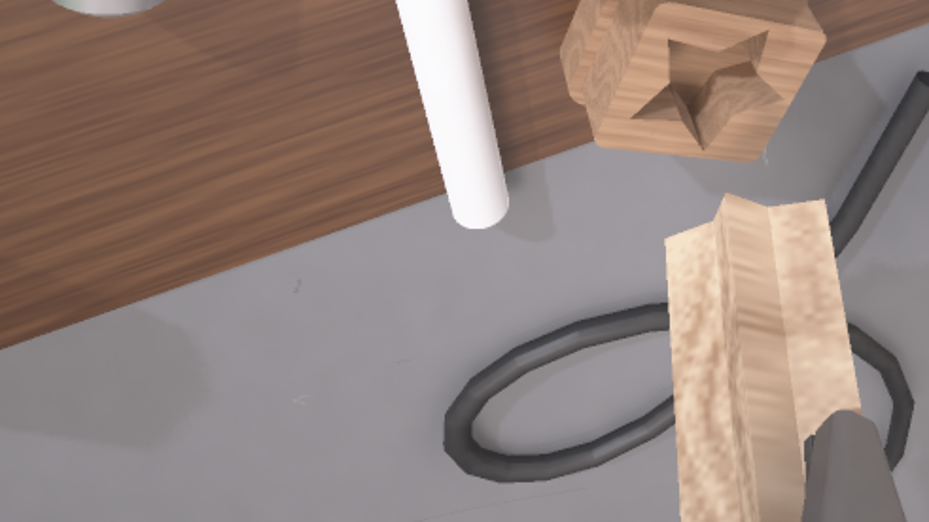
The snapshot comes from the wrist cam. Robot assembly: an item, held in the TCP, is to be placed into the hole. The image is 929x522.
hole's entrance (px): (712, 89)
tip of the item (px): (751, 230)
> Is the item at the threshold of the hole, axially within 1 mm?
no
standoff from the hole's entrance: 21.4 mm
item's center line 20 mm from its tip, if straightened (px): (796, 340)
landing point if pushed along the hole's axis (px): (712, 134)
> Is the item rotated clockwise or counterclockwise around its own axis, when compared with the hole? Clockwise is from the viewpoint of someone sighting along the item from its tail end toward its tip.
clockwise
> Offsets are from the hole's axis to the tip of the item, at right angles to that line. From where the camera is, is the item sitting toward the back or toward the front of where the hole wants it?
back
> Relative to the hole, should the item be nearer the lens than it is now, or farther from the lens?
Nearer
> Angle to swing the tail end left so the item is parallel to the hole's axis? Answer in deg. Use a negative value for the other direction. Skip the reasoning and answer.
-14
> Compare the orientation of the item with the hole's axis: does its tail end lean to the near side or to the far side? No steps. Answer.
far side
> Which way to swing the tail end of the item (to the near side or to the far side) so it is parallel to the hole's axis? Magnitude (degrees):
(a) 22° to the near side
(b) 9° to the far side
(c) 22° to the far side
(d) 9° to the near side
d
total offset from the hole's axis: 10.3 mm
